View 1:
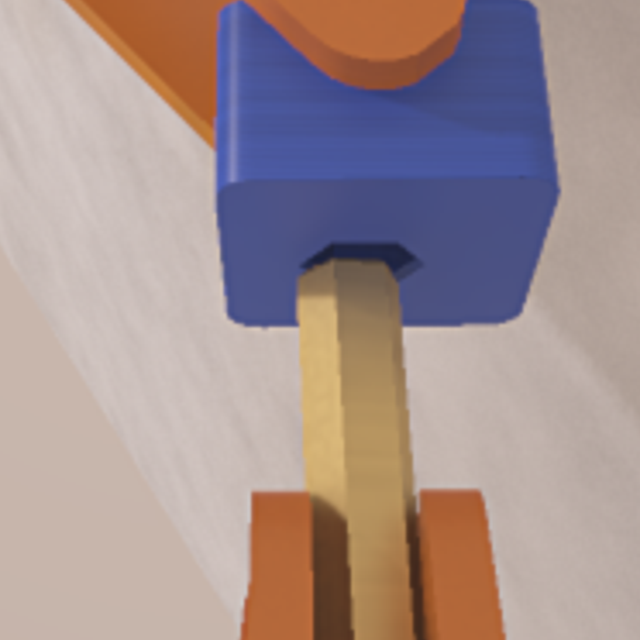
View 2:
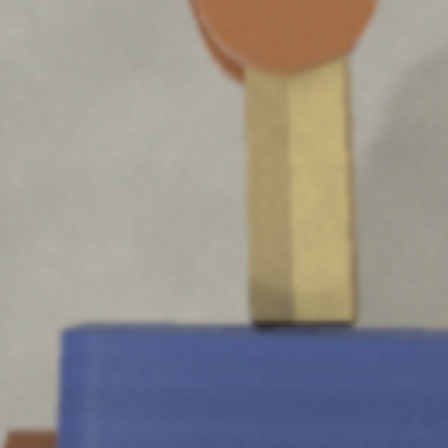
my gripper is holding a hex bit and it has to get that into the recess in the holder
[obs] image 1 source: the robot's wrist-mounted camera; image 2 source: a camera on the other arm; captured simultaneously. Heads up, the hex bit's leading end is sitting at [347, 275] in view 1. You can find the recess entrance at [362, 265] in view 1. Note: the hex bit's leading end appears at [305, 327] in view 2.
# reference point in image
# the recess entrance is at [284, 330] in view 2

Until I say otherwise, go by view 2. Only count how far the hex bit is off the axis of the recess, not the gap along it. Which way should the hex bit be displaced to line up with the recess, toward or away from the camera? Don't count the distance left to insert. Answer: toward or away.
away
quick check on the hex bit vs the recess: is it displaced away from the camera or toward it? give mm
toward the camera, 1.1 mm
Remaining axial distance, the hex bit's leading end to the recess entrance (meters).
0.0003 m
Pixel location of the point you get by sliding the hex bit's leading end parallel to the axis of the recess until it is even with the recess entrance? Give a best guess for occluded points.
[305, 331]
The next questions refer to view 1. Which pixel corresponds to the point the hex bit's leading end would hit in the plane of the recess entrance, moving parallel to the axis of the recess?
[347, 272]
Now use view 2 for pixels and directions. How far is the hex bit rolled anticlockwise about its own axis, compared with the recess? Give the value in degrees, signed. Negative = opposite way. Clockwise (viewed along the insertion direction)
-13
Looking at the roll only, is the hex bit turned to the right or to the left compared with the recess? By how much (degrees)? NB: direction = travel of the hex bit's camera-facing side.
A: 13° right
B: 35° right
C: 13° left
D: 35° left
C
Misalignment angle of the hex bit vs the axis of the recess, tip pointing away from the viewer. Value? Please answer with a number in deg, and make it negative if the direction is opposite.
-1
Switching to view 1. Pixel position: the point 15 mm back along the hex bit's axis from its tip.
[358, 457]
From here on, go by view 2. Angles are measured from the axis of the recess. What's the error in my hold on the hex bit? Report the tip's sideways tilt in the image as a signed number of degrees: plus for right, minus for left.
2°
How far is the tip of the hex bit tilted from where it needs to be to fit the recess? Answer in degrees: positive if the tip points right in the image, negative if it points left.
+2°
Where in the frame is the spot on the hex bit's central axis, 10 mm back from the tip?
[301, 189]
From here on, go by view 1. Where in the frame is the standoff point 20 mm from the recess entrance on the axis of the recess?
[373, 517]
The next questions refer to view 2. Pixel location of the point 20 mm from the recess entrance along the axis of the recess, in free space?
[285, 62]
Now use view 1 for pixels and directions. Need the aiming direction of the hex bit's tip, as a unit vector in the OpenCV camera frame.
[-0.03, -0.80, 0.60]
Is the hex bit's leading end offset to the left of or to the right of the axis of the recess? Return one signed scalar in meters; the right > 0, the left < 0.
-0.0013
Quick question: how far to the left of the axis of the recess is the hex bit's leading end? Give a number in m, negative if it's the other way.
+0.0013
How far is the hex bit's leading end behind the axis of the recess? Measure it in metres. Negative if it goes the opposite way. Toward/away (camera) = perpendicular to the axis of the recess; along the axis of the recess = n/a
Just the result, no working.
+0.0014
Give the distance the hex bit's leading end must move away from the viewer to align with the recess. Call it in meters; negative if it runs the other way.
-0.0014
